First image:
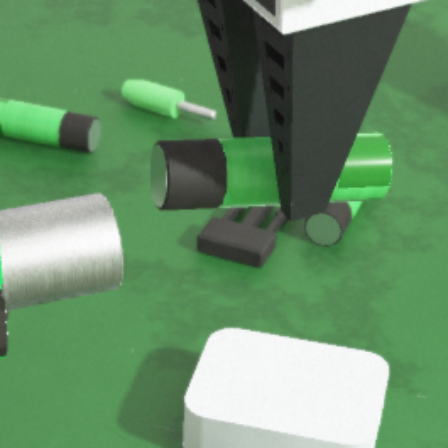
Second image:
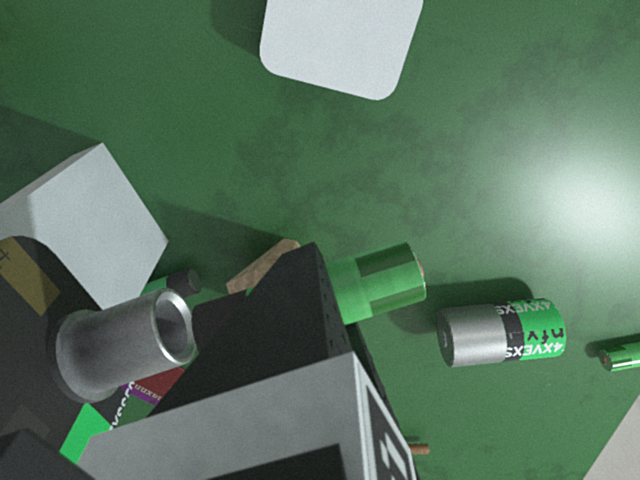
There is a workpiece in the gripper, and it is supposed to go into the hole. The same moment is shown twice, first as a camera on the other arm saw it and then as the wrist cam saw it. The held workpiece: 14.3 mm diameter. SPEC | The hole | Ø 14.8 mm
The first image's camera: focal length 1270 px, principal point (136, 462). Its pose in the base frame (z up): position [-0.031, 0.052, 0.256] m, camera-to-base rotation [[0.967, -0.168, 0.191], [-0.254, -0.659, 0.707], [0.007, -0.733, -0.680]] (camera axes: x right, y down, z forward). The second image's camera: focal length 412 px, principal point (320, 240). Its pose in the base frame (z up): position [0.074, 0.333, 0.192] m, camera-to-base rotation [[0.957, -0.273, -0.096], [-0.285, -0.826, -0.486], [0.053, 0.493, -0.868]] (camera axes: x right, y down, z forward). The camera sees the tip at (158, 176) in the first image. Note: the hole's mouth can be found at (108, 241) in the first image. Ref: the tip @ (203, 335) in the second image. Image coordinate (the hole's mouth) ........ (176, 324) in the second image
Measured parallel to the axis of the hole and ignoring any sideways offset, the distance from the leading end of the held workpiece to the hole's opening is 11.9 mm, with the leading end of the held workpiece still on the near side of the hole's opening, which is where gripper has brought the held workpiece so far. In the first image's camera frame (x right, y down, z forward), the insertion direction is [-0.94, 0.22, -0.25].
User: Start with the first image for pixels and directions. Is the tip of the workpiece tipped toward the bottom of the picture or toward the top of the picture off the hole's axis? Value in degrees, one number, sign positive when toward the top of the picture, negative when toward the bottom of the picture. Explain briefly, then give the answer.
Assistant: Tip at (158, 176)
50 mm back along its center line: (379, 166)
If it were straight, that would be at (373, 138)
The difference has a component of 29.0 px toward the bottom of the picture
At about 4.69 px/mm, that's 29.0 / 4.69 = 6.2 mm
Its back end leans asin(6.2 / 50) = 7° that way, so its tip points toward the top of the picture
So: 7

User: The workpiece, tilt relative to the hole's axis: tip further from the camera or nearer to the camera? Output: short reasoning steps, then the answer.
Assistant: Tip at (158, 176)
50 mm back along its center line: (379, 166)
If it were straight, that would be at (373, 138)
The difference has a component of 3.3 px nearer to the camera
At about 2.15 px/mm, that's 3.3 / 2.15 = 1.5 mm
Its back end leans asin(1.5 / 50) = 2° that way, so its tip points further from the camera
So: Further

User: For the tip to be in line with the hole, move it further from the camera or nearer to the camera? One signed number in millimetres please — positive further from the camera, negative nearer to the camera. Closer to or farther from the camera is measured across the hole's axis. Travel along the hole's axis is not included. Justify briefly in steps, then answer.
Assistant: The first image: tip at (158, 176), hole at (108, 241)
The second image: tip at (203, 335), hole at (176, 324)
Let g be the gap along the axis, d the offset away from the first image's camera, and s the offset downward in the first image
s ≈ -11.4 mm
In the first image it looks 12.7 mm out along the axis: 0.97 g - 0.26 d - 0.01 s = 12.7
In the second image it looks 4.3 mm across the axis (down is positive): -1.0 d - 0.01 s = 4.3
Solving: g = 11.9 mm, d = -4.2 mm
So: 4.2
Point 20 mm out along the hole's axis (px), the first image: (196, 224)
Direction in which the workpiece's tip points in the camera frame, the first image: [-0.97, 0.09, -0.24]
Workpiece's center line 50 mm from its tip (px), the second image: (414, 268)
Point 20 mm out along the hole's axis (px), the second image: (246, 300)
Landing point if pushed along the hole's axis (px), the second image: (157, 351)
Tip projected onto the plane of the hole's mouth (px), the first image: (104, 185)
